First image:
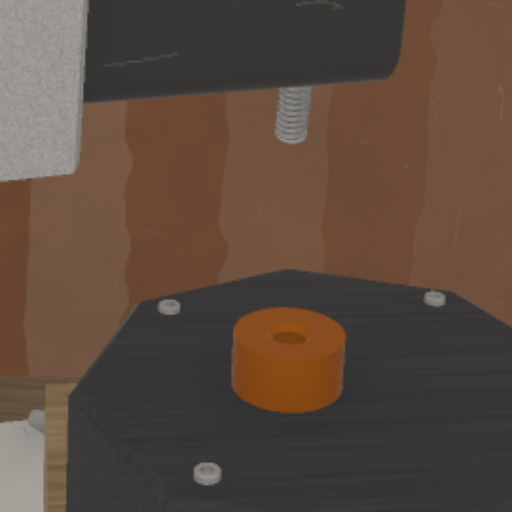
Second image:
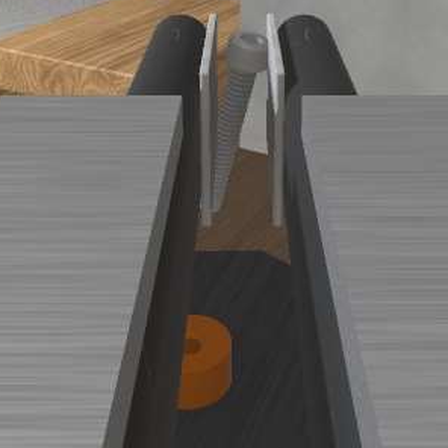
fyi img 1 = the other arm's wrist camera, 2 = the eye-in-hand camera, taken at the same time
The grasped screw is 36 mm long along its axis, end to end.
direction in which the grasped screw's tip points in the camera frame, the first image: [-0.09, 0.89, 0.45]
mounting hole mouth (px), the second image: (188, 342)
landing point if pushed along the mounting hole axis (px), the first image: (277, 352)
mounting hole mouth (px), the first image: (289, 332)
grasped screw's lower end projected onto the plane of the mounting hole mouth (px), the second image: (210, 359)
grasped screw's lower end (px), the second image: (207, 204)

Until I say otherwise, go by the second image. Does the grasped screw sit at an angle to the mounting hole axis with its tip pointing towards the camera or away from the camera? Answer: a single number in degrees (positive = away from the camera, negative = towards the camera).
7

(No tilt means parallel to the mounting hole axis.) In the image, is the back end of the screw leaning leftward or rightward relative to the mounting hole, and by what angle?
Rightward, 13°

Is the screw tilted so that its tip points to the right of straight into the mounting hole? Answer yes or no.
no
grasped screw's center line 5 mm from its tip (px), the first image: (293, 107)
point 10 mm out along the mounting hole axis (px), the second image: (187, 302)
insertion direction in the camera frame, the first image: [-0.06, 0.97, 0.22]

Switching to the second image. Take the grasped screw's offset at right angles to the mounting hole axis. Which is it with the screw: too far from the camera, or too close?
Too close to the camera, 5.6 mm.
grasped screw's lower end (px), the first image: (290, 135)
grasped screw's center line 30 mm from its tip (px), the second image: (244, 67)
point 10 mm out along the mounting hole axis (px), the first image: (293, 276)

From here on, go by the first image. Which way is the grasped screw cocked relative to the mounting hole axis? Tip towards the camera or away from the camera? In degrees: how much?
away, 14°

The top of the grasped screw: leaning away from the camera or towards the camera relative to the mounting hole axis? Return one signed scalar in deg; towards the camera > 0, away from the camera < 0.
14
